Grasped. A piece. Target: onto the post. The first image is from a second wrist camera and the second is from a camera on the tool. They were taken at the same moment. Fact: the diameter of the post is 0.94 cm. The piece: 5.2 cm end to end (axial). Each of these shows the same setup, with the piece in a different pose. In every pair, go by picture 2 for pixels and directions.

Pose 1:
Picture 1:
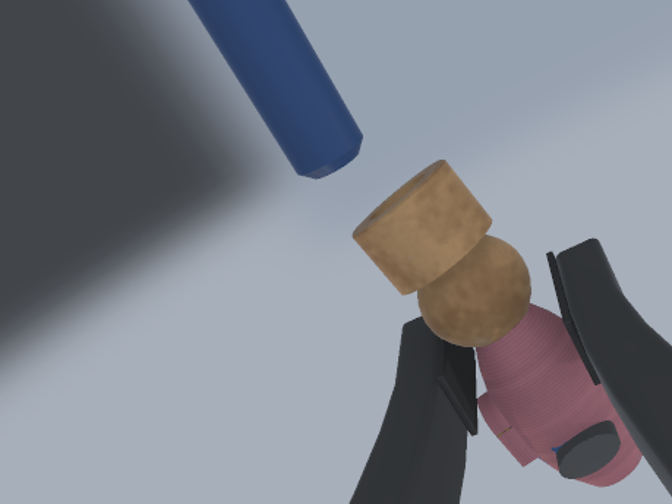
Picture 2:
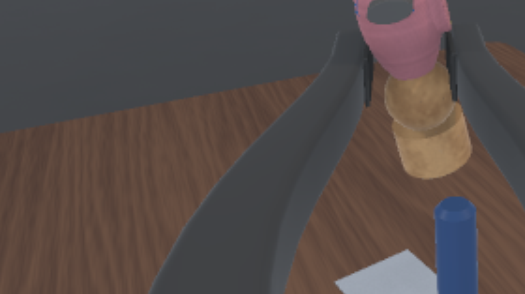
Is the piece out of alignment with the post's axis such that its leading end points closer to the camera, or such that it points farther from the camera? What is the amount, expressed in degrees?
Farther, 7°
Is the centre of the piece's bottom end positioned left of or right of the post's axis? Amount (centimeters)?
Left, 0.36 cm
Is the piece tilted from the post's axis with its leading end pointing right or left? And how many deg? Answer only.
Right, 11°
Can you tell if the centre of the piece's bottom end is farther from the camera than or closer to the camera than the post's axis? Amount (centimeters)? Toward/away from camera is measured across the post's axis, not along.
Farther, 0.57 cm
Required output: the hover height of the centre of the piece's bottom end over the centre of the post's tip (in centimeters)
0.86 cm

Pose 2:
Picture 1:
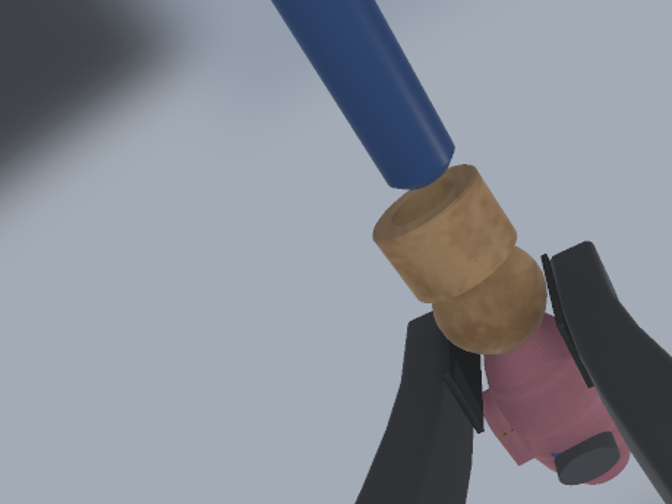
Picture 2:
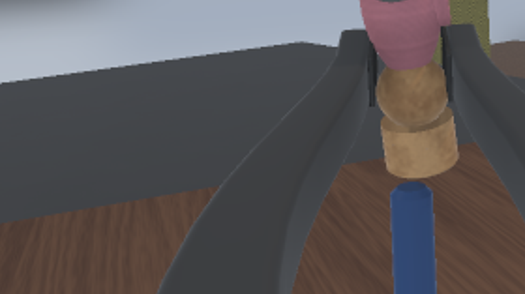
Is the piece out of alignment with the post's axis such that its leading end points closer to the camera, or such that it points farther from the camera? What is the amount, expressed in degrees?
Farther, 8°
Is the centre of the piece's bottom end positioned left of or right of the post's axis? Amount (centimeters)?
Right, 0.28 cm
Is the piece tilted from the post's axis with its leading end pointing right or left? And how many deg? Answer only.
Right, 5°
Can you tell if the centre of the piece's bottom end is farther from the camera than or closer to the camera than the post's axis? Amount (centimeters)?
Farther, 0.26 cm
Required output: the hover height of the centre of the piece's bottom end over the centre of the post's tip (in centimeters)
0.45 cm

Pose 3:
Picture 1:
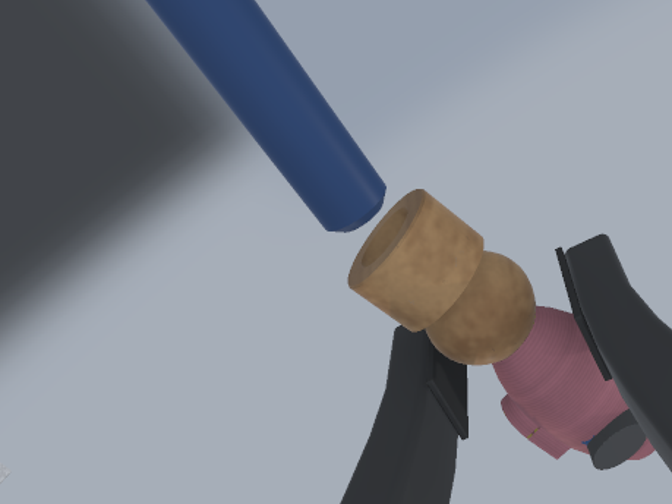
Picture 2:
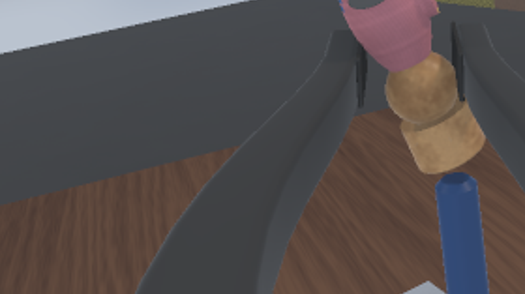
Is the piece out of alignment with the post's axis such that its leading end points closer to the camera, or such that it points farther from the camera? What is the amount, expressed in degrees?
Farther, 2°
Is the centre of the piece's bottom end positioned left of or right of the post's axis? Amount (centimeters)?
0.00 cm
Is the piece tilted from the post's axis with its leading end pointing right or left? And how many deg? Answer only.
Right, 17°
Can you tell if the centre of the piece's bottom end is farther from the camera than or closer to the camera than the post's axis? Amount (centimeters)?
Farther, 0.23 cm
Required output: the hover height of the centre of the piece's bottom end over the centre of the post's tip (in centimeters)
0.49 cm

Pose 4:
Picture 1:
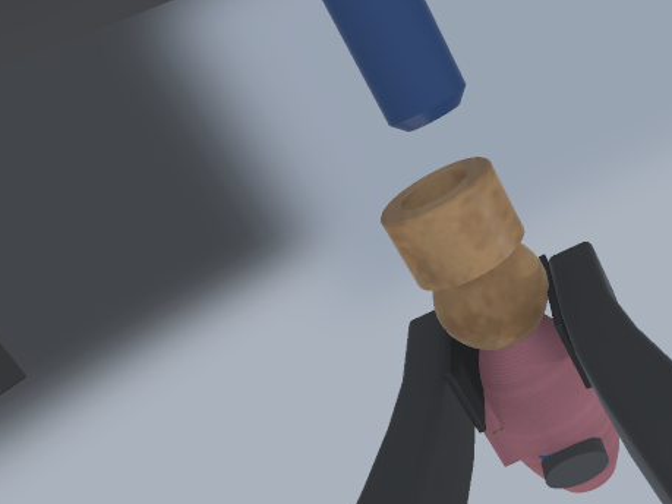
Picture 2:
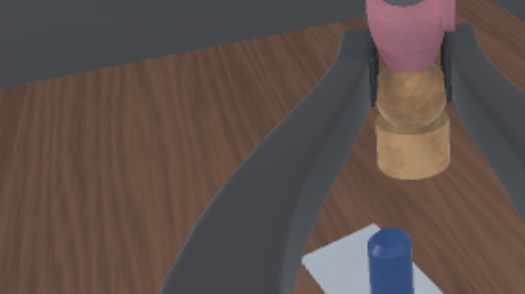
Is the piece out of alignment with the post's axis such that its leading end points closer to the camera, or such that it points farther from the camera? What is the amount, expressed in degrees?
Closer, 5°
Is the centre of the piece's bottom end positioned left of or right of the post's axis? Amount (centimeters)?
Right, 0.63 cm
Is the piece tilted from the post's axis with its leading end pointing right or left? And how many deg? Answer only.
0°
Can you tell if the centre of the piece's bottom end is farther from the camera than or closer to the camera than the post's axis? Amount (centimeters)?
Farther, 1.26 cm
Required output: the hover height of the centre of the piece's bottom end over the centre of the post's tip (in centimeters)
0.94 cm

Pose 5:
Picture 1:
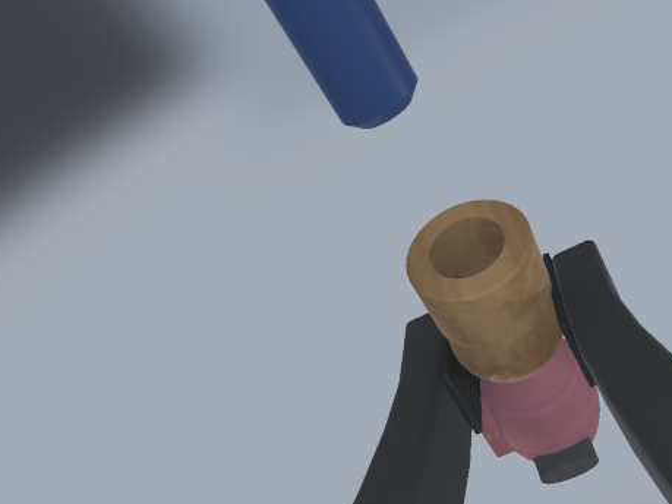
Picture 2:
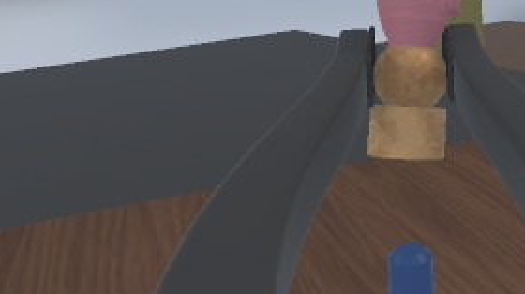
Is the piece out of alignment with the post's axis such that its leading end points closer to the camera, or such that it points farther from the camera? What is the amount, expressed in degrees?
Closer, 14°
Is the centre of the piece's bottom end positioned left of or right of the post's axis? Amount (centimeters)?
0.00 cm
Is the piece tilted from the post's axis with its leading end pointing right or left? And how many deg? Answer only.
Left, 6°
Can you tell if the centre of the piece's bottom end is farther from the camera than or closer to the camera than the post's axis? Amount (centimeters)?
Farther, 0.01 cm
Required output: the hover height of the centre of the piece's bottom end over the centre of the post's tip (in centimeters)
1.96 cm
